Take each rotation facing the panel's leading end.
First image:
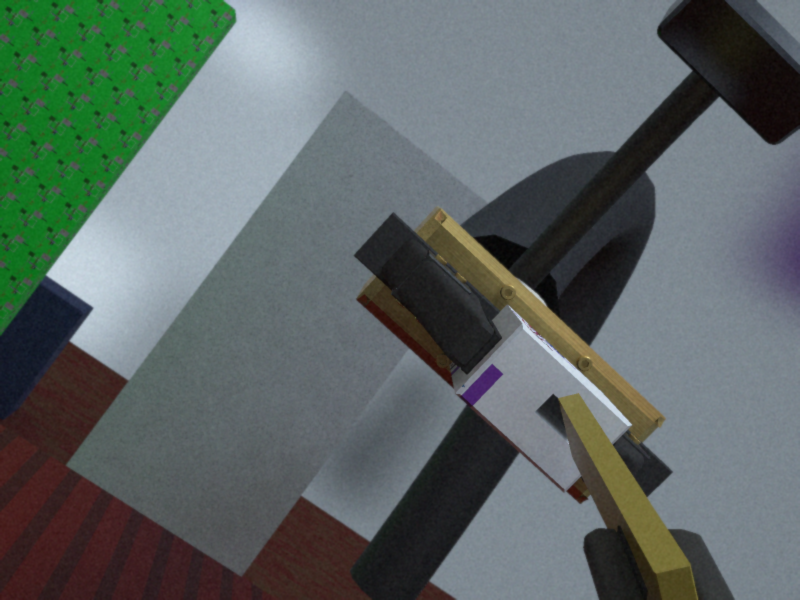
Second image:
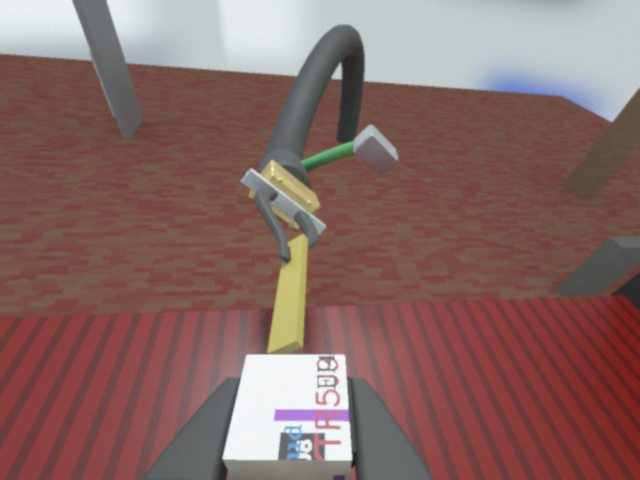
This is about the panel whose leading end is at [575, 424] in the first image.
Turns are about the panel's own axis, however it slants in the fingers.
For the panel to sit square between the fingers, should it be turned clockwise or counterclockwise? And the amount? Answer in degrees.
Counterclockwise, 15°

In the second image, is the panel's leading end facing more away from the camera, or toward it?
Toward

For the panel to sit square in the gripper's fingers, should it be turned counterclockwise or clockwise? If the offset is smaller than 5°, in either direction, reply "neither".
Counterclockwise
